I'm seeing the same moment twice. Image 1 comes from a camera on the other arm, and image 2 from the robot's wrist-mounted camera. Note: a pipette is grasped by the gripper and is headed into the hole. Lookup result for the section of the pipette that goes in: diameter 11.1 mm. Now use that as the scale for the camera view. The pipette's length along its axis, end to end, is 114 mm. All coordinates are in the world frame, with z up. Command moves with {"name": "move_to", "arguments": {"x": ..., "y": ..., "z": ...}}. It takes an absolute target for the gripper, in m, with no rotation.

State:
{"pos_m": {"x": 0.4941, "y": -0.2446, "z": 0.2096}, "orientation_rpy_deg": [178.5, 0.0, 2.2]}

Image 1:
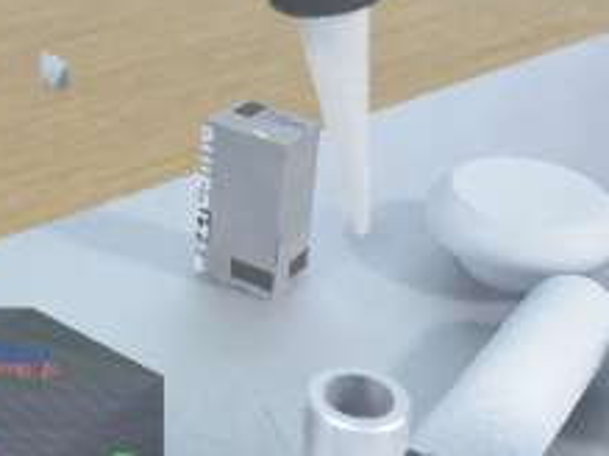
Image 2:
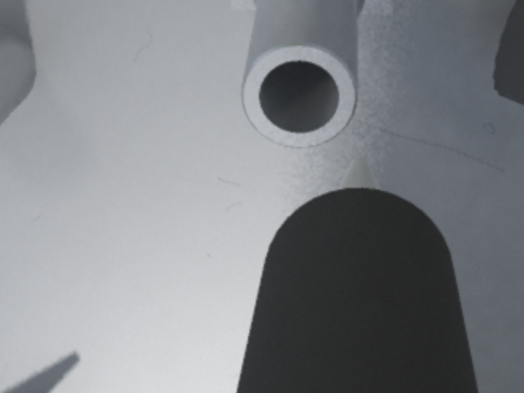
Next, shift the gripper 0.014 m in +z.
{"name": "move_to", "arguments": {"x": 0.4941, "y": -0.2446, "z": 0.2236}}
